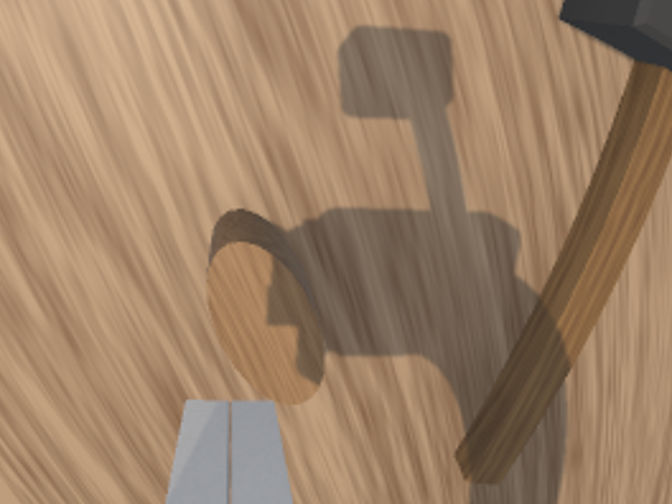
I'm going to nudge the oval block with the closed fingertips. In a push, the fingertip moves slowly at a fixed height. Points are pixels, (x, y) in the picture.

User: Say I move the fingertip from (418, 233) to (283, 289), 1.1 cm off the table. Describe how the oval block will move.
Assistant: It slides along with almost no turn.
